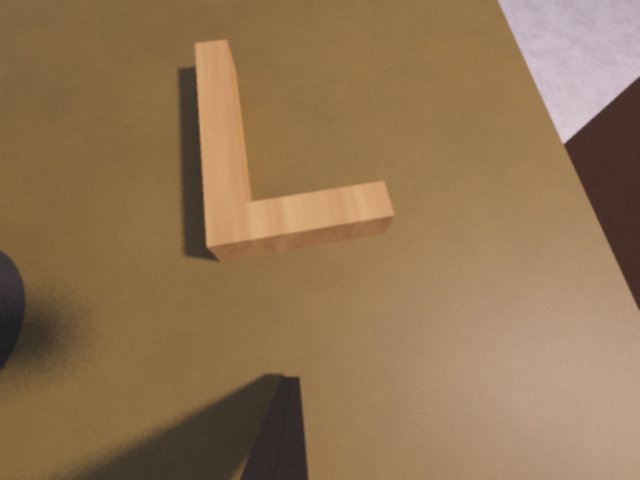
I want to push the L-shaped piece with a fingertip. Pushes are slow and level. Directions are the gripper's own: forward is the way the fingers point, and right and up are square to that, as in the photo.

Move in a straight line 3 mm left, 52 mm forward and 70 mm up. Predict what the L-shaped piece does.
It slides, and turns counterclockwise by about 10° (seen from above).

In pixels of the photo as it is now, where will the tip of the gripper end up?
[294, 191]

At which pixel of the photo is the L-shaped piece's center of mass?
[254, 166]

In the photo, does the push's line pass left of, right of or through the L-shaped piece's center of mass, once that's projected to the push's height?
Right of it
